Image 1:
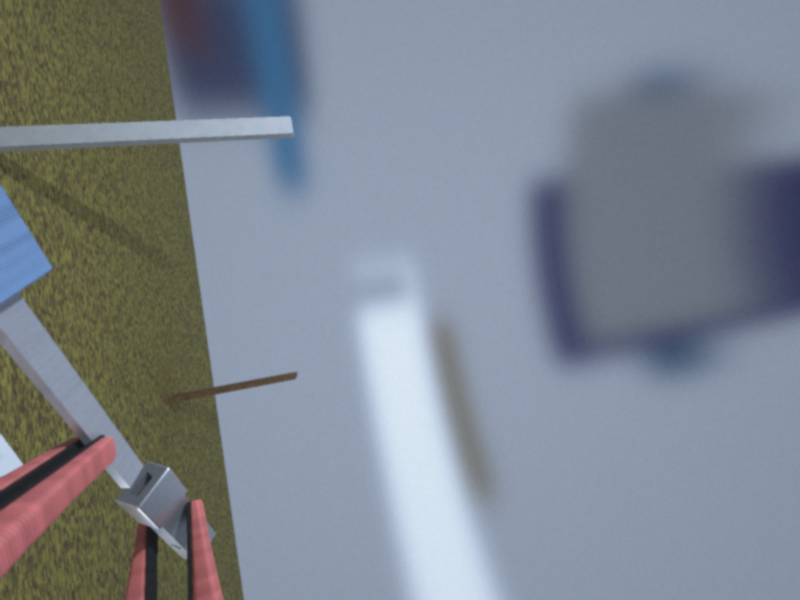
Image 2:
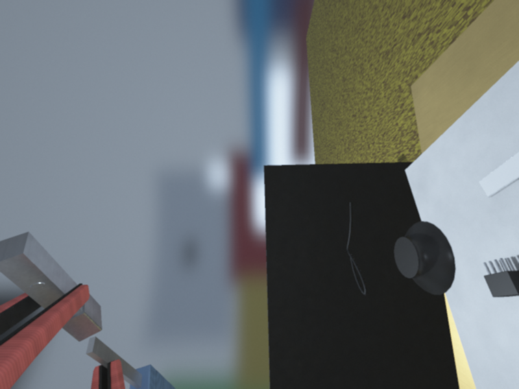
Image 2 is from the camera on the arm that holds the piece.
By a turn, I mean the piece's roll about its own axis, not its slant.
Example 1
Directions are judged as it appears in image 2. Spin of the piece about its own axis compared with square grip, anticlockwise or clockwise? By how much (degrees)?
31° anticlockwise
